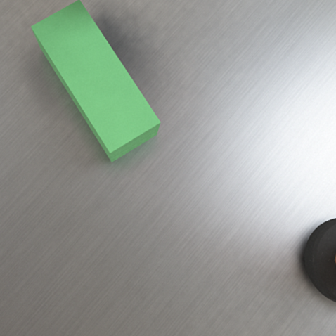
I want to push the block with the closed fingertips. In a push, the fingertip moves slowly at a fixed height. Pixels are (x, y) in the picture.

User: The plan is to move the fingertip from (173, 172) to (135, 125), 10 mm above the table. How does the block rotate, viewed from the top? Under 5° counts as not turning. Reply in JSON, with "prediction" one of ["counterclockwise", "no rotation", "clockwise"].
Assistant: {"prediction": "no rotation"}
